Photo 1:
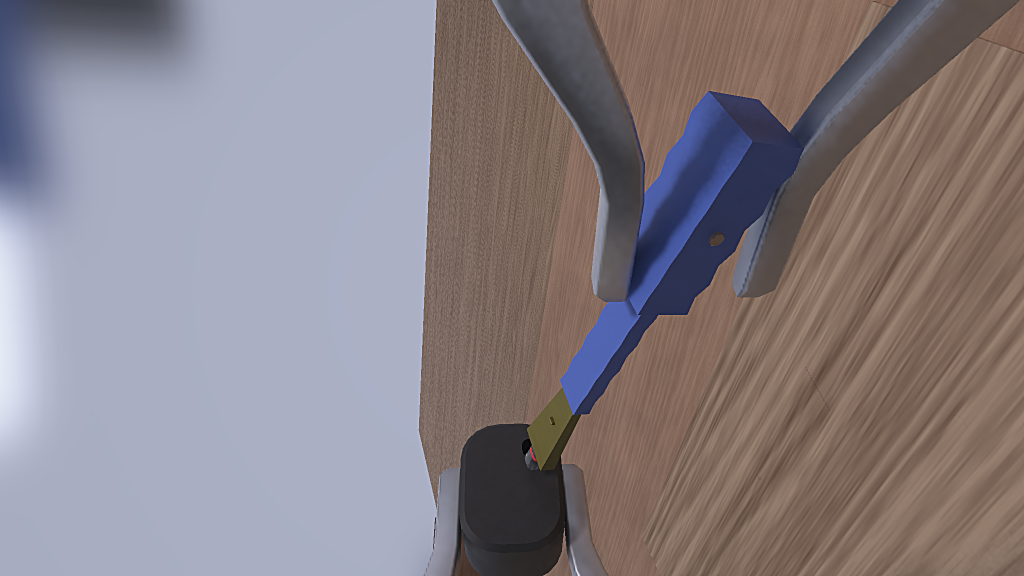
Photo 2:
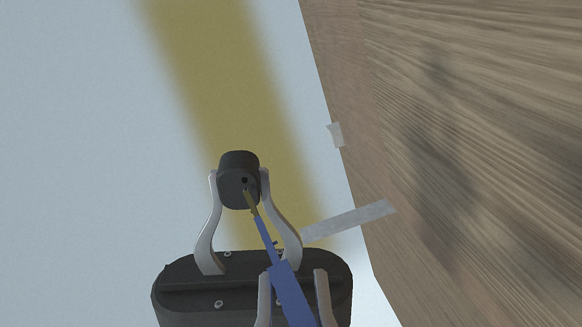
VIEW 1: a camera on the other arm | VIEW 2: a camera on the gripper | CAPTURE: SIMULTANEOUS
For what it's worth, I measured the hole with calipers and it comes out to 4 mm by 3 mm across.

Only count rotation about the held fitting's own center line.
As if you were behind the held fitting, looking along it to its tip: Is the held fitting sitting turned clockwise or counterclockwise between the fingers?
counterclockwise

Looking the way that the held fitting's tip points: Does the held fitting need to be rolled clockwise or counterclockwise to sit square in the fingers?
clockwise

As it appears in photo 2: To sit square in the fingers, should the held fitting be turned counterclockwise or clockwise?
clockwise
